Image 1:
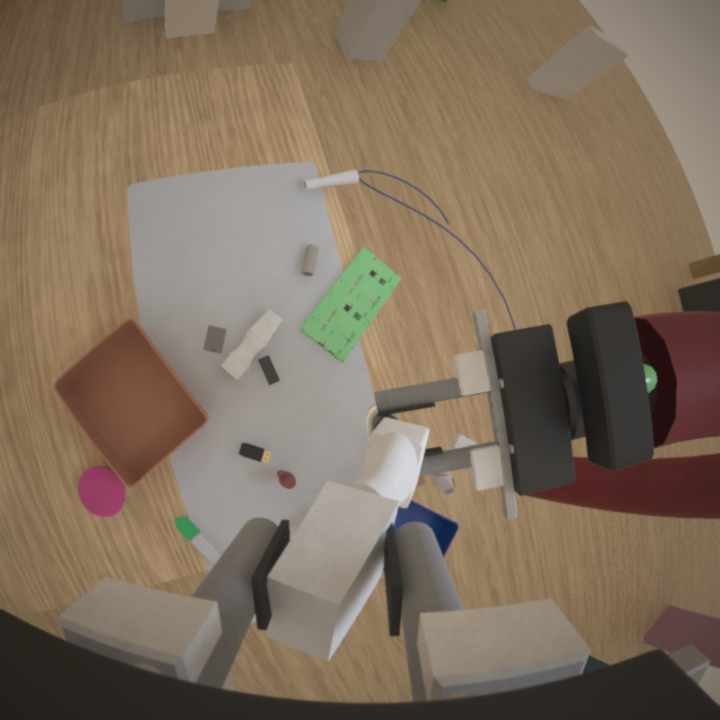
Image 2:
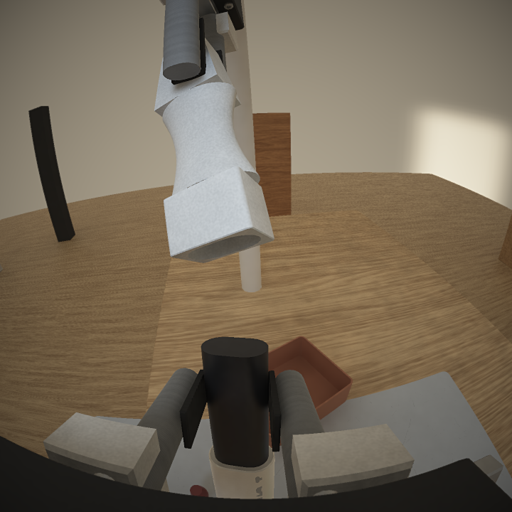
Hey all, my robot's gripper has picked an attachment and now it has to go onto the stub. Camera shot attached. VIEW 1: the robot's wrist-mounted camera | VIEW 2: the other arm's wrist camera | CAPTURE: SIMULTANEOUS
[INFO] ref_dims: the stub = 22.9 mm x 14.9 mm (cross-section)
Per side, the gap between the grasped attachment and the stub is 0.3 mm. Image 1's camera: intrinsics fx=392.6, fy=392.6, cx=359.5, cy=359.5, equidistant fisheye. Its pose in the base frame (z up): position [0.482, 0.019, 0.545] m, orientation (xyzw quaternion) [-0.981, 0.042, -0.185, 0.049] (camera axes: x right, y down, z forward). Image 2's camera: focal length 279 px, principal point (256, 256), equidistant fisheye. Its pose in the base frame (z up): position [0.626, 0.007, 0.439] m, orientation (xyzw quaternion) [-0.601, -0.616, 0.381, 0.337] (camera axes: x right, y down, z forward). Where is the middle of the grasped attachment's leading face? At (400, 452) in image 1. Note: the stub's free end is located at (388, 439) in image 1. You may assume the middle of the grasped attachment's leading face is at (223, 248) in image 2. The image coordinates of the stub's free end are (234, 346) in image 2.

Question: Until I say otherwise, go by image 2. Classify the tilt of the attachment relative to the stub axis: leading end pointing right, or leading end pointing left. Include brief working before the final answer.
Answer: Leading end at (223, 248)
50 mm back along its center line: (200, 121)
If it were straight, that would be at (222, 91)
The difference has a component of 23.3 px left
At about 2.91 px/mm, that's 23.3 / 2.91 = 8.0 mm
Its rear end leans asin(8.0 / 50) = 9° that way, so its leading end points right
Final answer: Right
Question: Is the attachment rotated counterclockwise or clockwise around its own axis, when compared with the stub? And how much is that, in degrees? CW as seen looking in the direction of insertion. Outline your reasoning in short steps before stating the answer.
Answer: Across its leading end, its midline runs from (187, 260) to (265, 234)
Matched to the stub, that would run from (183, 259) to (267, 236)
So it's rolled about 11° clockwise
Final answer: Clockwise, 11°
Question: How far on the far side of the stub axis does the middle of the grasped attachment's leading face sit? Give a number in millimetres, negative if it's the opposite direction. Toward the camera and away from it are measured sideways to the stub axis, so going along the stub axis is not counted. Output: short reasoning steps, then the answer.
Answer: Leading end at (223, 248), stub at (234, 346)
Gap along the axis ≈ 33.1 mm
Pushed straight on, it lands at (228, 349)
Its miss has a component of 3.1 px toward the camera
Scale that way ≈ 1.29 px/mm
Offset = 3.1 / 1.29 = 2.4 mm
Final answer: -2.4
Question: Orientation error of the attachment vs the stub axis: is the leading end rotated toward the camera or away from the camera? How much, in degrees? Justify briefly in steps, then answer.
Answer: If it were straight, the attachment would be seen about 85° from end-on
It's seen about 105° from end-on
Its rear end leans 105 - 85 = 20° away from the camera, so its leading end points toward the camera
Final answer: Toward, 20°
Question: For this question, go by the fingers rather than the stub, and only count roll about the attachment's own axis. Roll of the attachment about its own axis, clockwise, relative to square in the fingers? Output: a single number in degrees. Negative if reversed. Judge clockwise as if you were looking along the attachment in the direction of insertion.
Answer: 8
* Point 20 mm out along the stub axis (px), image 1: (391, 445)
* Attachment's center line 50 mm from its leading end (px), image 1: (364, 516)
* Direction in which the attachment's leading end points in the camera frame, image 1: [0.30, -0.17, 0.94]
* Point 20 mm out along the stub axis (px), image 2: (231, 288)
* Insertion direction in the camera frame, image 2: [0.02, 0.99, 0.12]
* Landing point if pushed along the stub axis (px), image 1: (394, 442)
